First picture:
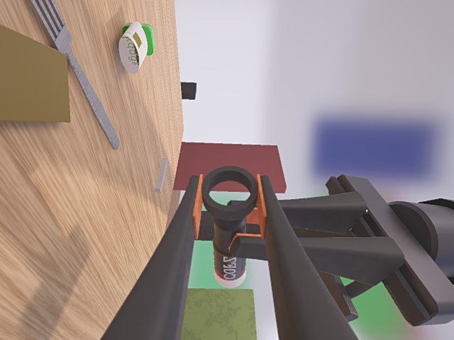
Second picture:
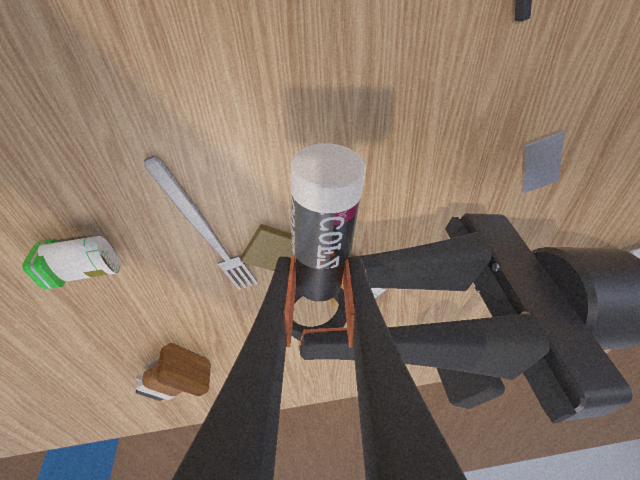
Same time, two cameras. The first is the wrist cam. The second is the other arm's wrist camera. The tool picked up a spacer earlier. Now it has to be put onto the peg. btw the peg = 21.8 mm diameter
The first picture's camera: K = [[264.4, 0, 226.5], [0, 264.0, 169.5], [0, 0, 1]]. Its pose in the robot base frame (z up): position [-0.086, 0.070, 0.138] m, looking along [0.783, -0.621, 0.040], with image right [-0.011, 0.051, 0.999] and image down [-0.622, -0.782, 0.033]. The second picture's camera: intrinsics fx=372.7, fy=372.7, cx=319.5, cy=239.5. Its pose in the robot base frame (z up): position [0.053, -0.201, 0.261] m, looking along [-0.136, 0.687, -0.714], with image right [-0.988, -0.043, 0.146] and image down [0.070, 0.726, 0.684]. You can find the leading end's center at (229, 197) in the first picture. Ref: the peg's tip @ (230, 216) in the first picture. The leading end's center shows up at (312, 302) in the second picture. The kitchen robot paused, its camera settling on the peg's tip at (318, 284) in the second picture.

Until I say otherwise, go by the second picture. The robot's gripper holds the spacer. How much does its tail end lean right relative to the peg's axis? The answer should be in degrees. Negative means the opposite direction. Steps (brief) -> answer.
Leading end at (312, 302)
10 mm back along its center line: (315, 313)
If it were straight, that would be at (312, 313)
The difference has a component of 3.3 px right
At about 1.89 px/mm, that's 3.3 / 1.89 = 1.7 mm
Its tail end leans asin(1.7 / 10) = 10° that way, so its leading end points left
Answer: 10
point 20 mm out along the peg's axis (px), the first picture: (230, 194)
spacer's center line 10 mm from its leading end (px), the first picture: (229, 187)
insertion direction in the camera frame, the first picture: [0.01, 0.78, 0.62]
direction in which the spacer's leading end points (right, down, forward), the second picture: [-0.12, -0.66, -0.74]
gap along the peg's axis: 15.4 mm
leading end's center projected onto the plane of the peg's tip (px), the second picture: (313, 284)
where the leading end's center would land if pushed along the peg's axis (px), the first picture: (229, 213)
